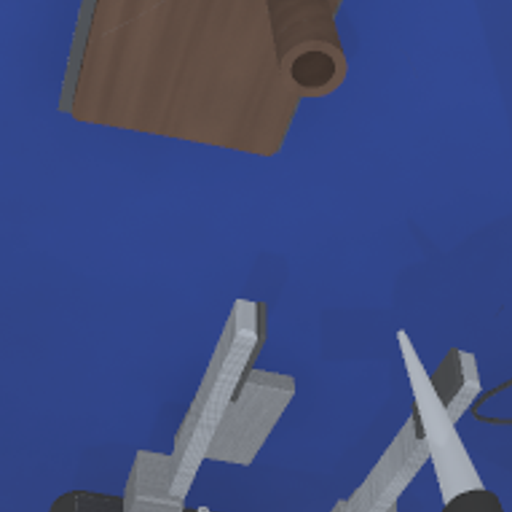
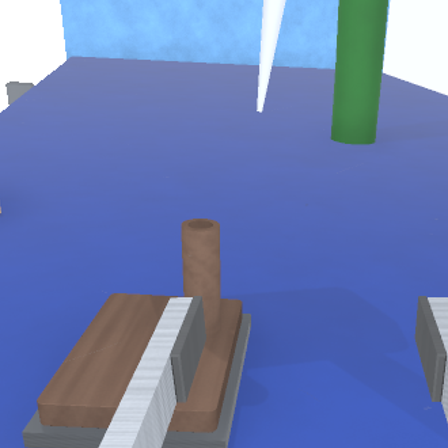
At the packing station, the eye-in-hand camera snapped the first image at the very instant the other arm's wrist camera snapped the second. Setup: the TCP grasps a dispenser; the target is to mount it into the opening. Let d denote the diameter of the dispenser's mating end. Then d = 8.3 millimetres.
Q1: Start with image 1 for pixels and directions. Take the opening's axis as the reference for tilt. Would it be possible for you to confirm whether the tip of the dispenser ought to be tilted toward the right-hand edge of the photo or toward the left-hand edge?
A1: It ought to be tilted toward the right-hand edge.
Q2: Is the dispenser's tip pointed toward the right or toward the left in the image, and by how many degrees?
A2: Toward the left, 6.6°
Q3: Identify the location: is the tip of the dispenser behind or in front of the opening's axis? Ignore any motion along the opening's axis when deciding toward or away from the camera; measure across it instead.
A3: behind
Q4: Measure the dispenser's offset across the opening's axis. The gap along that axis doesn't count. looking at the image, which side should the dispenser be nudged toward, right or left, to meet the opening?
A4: left
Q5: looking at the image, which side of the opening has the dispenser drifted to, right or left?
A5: right
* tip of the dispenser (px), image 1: (401, 333)
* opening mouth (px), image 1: (313, 69)
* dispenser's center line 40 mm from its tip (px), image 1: (461, 487)
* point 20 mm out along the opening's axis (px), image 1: (324, 117)
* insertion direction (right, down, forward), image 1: [-0.11, -0.82, 0.56]
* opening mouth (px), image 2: (200, 224)
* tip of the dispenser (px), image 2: (259, 111)
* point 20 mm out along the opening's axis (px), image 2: (199, 174)
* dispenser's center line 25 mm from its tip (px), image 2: (271, 25)
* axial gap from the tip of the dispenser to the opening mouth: 49.2 mm
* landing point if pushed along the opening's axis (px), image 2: (256, 256)
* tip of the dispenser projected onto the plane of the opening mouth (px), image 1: (366, 190)
